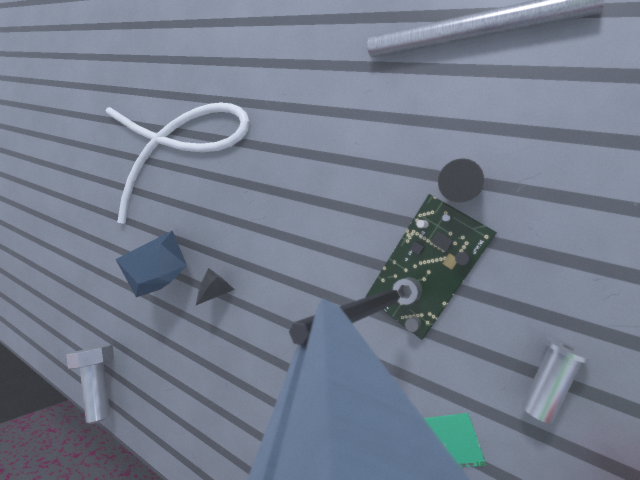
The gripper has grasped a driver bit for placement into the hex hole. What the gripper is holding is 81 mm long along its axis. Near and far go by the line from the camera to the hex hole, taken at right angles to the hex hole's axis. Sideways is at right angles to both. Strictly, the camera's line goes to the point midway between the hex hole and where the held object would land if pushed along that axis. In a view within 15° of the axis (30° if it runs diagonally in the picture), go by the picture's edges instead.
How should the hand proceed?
It's lined up and straight, so push it straight in.
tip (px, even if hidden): [393, 296]
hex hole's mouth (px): [404, 291]
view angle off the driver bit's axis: 20°
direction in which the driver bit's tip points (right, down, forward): [0.49, 0.00, 0.87]
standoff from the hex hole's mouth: 18.2 mm
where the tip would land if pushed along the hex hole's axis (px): [404, 291]
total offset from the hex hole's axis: 0.1 mm
